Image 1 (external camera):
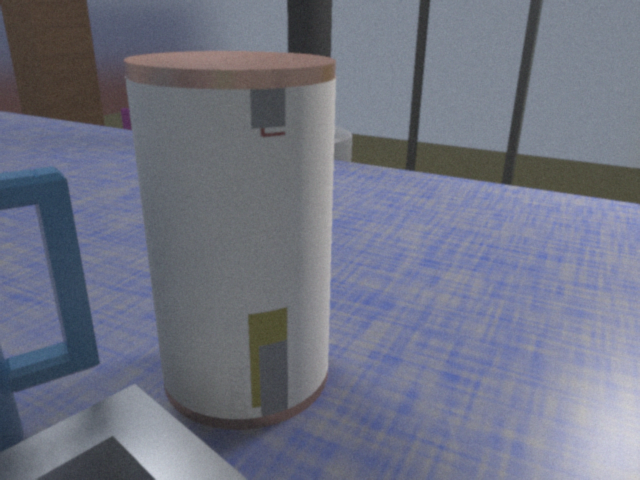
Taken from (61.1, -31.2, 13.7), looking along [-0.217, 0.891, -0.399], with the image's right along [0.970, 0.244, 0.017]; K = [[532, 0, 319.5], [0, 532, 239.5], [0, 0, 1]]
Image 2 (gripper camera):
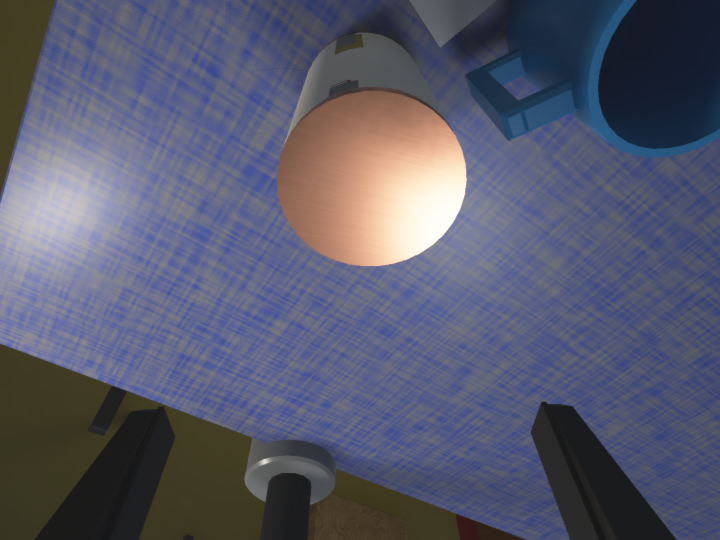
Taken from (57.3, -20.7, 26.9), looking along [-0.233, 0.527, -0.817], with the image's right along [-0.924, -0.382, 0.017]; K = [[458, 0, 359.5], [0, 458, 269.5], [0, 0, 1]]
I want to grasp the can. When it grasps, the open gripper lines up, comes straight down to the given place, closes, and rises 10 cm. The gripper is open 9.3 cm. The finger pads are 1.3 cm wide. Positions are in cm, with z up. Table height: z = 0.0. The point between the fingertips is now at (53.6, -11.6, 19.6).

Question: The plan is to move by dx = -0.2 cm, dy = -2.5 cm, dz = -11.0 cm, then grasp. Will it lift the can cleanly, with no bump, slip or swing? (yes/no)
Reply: yes

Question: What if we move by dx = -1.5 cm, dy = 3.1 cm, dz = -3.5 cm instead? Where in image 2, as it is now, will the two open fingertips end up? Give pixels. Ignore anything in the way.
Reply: (230, 398) and (488, 394)

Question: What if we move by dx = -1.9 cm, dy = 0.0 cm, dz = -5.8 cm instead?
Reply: (275, 299) and (527, 297)

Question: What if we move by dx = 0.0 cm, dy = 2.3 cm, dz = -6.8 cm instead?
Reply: (215, 311) and (446, 309)
